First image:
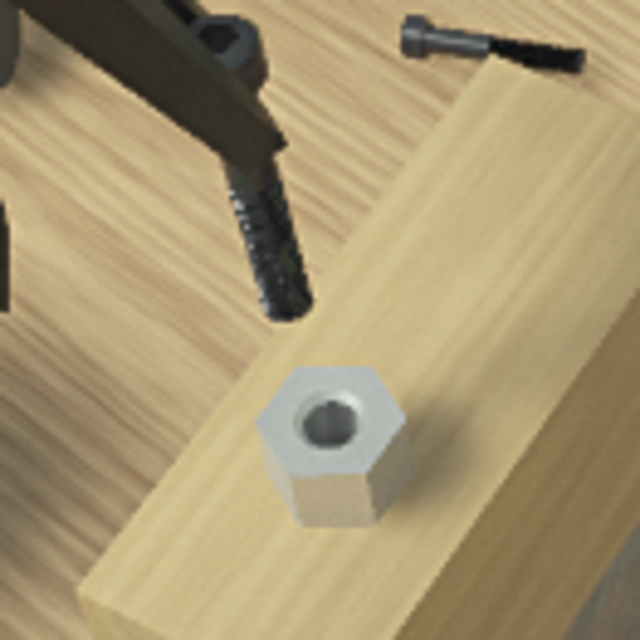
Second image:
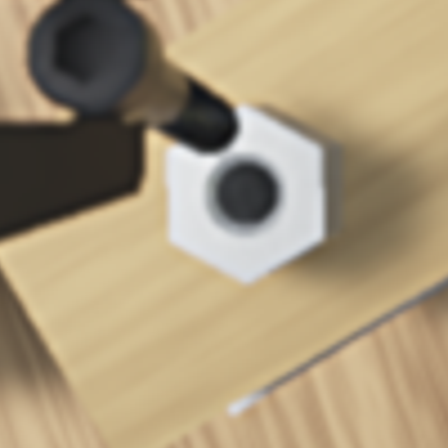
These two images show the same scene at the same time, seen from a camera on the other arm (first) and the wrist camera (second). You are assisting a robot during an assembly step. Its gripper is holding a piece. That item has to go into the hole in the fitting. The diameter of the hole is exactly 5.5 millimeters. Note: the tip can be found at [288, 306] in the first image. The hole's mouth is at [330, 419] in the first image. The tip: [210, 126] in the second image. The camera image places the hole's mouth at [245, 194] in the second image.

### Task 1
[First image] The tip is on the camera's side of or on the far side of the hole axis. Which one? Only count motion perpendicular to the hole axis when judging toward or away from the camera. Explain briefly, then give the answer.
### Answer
The first image: tip at [288, 306], hole at [330, 419]
The second image: tip at [210, 126], hole at [245, 194]
Let g be the gap along the axis, d the offset away from the first image's camera, and s the offset to the right in the first image
s ≈ -1.7 mm
In the first image it looks 11.1 mm out along the axis: 0.58 g + 0.82 d = 11.1
In the second image it looks 1.1 mm out along the axis: 0.24 g - 0.51 d - 0.82 s = 1.1
Solving: g = 11.0 mm, d = 5.8 mm
=> Far side
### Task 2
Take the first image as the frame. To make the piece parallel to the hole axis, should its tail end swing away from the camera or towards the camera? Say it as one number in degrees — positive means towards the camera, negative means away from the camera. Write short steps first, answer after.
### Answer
Tip at [288, 306]
30 mm back along its center line: [219, 55]
If it were straight, that would be at [243, 93]
The difference has a component of 46.0 px away from the camera
At about 8.85 px/mm, that's 46.0 / 8.85 = 5.2 mm
Its tail end leans asin(5.2 / 30) = 10° that way, so its tip points towards the camera
=> +10
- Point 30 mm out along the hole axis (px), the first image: [290, 224]
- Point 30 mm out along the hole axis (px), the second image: [140, 224]
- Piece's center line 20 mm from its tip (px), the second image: [138, 81]
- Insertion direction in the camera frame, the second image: [0.06, 0.01, 1.00]
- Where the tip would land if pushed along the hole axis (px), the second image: [245, 122]
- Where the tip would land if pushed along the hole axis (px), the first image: [303, 376]
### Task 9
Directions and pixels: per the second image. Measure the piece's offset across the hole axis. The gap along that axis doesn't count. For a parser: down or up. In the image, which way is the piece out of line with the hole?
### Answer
up
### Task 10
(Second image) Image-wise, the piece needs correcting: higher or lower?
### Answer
Lower
